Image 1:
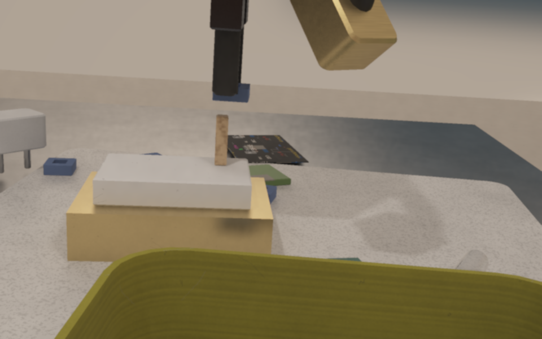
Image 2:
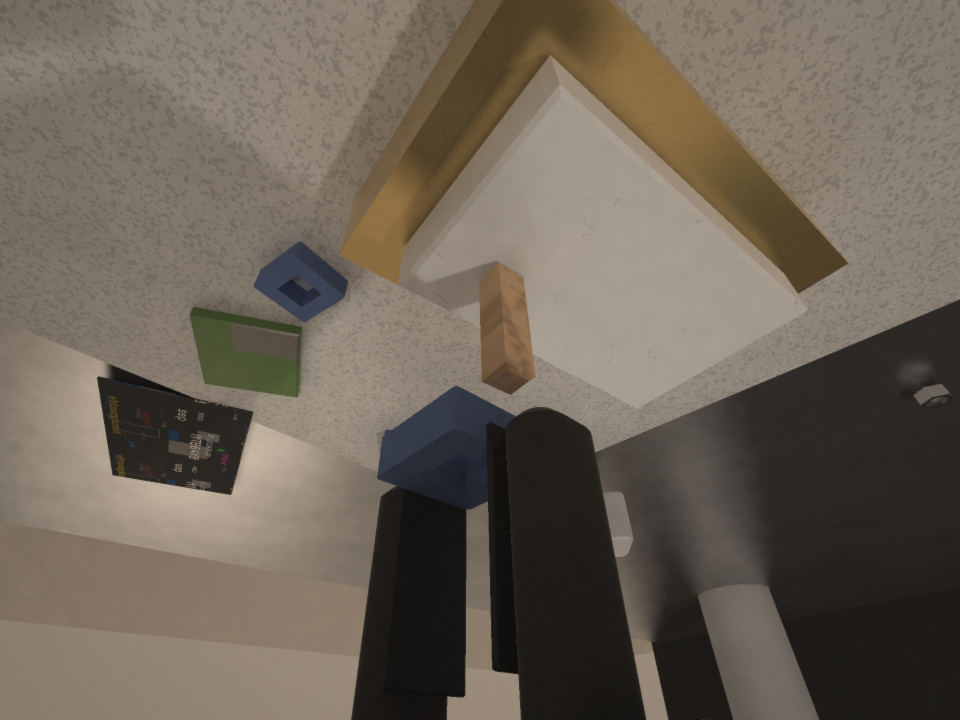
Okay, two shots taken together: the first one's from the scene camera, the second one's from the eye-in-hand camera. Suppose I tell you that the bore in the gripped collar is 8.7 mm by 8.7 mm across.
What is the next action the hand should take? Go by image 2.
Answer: Turn the gripped collar 5.4 deg anticlockwise, as seen from its tail end. Shift the gripped collar 8 mm to the right and 2 mm toward the viewer. Then slide it straight on.
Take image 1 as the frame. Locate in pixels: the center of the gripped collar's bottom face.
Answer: (231, 98)
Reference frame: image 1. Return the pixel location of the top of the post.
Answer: (222, 115)
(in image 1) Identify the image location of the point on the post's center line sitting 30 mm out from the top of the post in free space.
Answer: (224, 56)
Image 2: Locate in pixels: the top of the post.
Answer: (508, 382)
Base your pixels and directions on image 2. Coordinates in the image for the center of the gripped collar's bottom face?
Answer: (462, 433)
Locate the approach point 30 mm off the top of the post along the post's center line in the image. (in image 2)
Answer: (523, 579)
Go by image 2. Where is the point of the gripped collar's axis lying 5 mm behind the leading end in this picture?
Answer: (462, 462)
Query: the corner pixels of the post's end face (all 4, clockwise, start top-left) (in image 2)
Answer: (488, 384), (506, 369), (529, 380), (510, 394)
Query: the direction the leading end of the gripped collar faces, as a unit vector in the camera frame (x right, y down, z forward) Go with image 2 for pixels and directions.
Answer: [-0.02, -0.76, 0.65]
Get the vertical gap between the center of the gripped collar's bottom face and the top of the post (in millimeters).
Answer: 8 mm
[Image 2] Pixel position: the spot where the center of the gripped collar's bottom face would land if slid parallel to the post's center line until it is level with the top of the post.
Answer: (463, 393)
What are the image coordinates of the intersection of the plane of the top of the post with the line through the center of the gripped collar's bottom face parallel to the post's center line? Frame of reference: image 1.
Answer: (230, 113)
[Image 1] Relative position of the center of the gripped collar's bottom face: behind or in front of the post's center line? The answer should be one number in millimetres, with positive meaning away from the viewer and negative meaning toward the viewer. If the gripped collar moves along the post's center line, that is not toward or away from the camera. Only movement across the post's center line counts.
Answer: 7
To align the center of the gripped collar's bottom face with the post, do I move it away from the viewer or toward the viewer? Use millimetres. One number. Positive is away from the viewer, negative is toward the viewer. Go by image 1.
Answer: -7
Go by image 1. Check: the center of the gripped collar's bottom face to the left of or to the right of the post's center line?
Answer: Right
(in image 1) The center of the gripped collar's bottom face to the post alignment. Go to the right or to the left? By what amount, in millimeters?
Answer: Left, 4 mm
